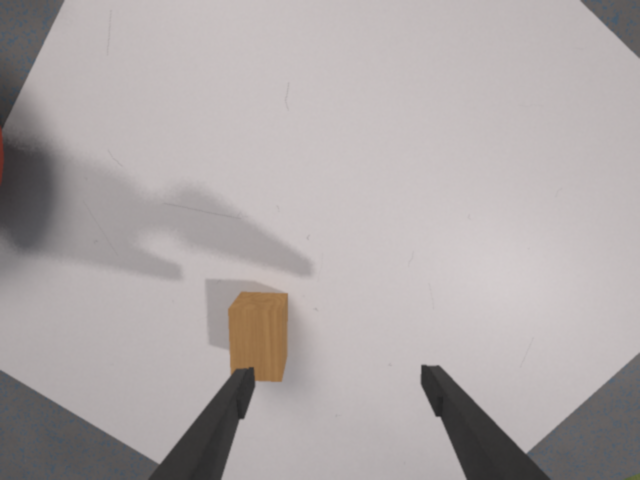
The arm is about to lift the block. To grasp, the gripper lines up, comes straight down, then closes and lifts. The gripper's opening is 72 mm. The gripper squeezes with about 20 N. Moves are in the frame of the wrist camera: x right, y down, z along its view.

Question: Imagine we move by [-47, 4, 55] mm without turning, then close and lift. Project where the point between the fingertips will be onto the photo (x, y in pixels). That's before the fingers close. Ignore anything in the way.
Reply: [256, 340]

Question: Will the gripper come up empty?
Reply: No

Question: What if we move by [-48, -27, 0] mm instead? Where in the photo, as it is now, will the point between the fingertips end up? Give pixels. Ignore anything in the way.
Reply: [227, 312]

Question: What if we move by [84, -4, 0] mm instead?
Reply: [529, 365]

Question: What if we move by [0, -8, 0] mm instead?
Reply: [337, 356]

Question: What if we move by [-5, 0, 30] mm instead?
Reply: [325, 348]

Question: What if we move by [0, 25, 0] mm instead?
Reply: [337, 433]

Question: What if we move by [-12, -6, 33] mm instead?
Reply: [310, 334]

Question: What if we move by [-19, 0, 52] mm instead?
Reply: [301, 335]
